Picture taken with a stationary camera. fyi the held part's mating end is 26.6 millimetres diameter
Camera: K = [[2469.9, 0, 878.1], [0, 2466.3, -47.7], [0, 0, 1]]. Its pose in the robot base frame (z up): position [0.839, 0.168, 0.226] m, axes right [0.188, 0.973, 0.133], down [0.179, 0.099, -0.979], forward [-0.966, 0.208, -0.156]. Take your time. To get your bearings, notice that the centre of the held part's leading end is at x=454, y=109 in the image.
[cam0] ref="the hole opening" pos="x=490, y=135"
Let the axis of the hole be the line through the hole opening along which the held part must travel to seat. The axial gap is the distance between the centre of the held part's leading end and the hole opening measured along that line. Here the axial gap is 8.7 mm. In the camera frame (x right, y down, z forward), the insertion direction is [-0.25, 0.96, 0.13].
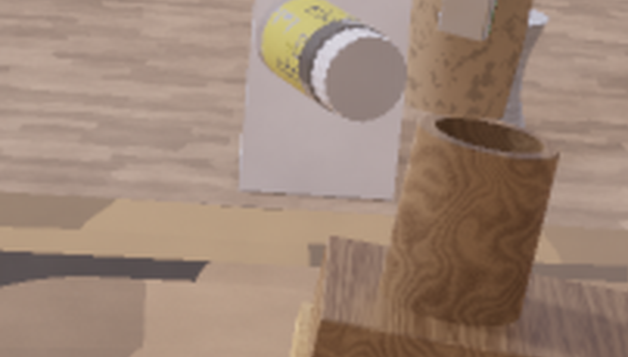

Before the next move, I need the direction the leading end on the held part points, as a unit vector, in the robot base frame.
[0.07, -0.05, -1.00]
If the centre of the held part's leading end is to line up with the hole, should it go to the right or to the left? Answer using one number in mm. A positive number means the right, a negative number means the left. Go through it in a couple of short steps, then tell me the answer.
Leading end at x=454, y=109, hole at x=490, y=135
Gap along the axis ≈ 8.7 mm
Pushed straight in, it lands at x=446, y=145
Its miss has a component of 40.3 px to the left
Scale that way ≈ 4.26 px/mm
Offset = 40.3 / 4.26 = 9.5 mm
Final answer: 9.5
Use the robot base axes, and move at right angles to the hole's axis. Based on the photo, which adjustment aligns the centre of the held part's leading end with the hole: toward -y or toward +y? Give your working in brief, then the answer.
Move to the right ≈ 9.5 mm, along [0.09, 0.99, -0.12]
Move away from the viewer ≈ 18.6 mm, along [-1.00, 0.08, -0.01]
y: 9.5 × 0.99 + 18.6 × 0.08 = 10.9 mm
Final answer: +y
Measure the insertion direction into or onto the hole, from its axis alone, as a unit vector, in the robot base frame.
[0.00, -0.12, -0.99]
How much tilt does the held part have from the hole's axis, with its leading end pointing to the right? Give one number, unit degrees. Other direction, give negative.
4
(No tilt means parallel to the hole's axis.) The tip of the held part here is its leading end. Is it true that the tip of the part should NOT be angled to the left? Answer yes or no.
no
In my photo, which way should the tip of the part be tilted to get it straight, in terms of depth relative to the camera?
Away from the camera
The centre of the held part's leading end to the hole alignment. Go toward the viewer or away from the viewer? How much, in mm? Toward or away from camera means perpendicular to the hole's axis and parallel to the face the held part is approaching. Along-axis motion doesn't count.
Hard to tell from this view: probably between 11.0 mm away and 24.0 mm away. I'd look again from closer, or from another side.
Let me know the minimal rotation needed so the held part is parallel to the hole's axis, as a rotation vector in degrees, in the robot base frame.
[-4, 4, 0]
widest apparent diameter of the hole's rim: 113 px
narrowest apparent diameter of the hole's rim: 27 px
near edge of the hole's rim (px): x=487, y=148
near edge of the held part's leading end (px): x=452, y=117
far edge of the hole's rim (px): x=492, y=122
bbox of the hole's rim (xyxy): [435, 117, 544, 153]
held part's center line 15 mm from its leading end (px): x=465, y=46
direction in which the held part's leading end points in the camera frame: [-0.17, 0.98, 0.08]
